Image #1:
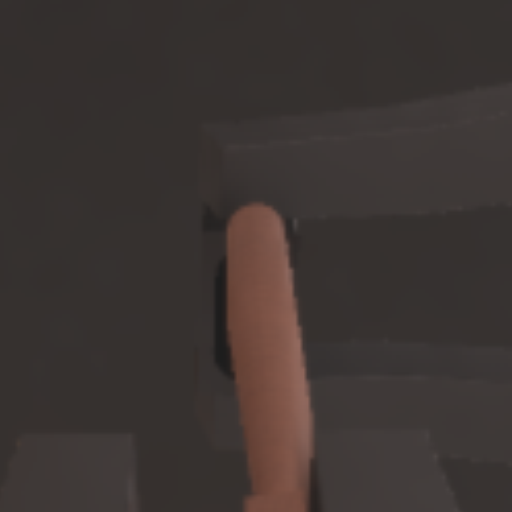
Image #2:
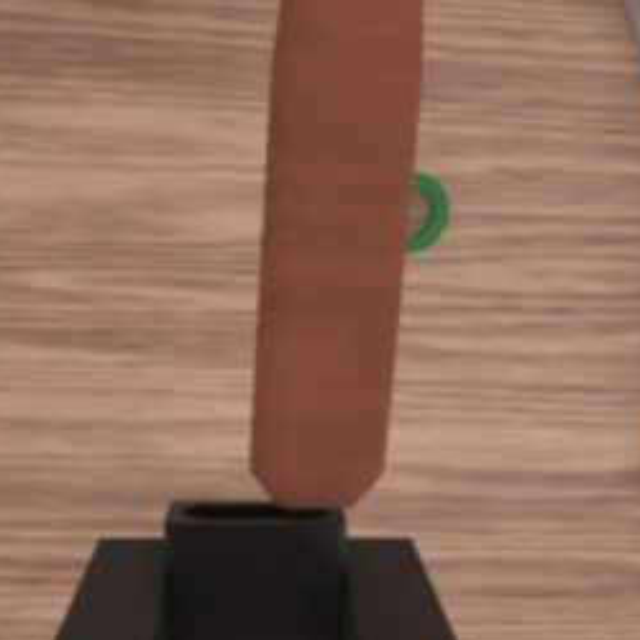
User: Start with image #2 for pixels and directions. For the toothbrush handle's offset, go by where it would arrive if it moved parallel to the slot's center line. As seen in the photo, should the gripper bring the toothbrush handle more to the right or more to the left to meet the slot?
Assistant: It should bring it more to the left.

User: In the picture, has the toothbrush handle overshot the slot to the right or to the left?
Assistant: It has overshot to the right.

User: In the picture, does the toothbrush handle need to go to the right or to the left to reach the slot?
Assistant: It needs to go to the left.

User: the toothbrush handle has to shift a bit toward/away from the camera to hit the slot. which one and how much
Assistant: away, 1.2 mm

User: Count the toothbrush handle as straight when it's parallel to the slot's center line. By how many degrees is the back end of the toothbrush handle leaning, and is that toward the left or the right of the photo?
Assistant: 3°, toward the right.

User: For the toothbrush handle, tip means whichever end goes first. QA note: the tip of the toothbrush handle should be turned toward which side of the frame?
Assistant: Right
